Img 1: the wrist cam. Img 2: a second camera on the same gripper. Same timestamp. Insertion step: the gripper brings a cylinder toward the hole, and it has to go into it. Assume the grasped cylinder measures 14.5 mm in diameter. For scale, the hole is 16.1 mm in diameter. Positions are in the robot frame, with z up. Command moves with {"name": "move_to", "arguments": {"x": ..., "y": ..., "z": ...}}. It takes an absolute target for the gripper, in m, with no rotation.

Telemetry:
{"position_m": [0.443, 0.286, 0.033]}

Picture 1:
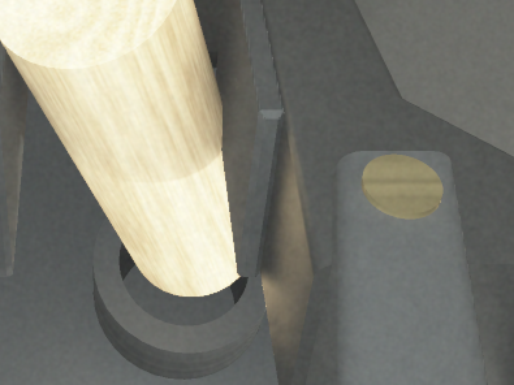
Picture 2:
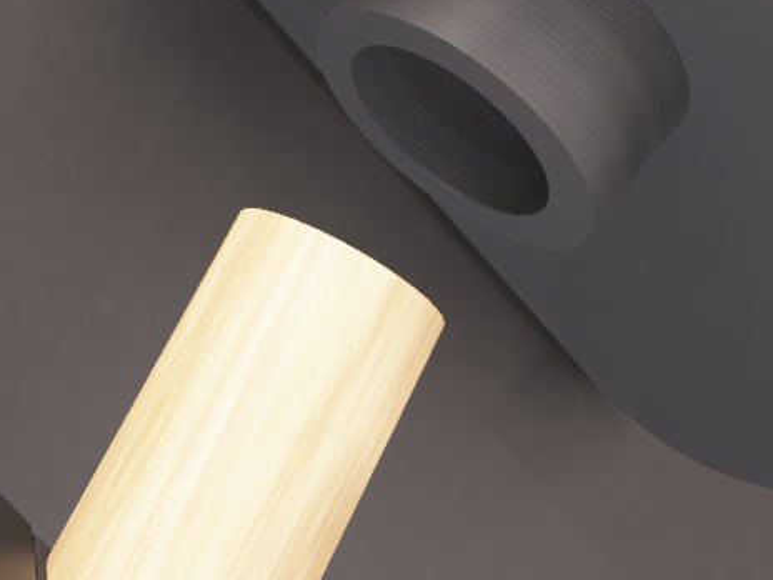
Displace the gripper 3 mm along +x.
{"name": "move_to", "arguments": {"x": 0.446, "y": 0.286, "z": 0.033}}
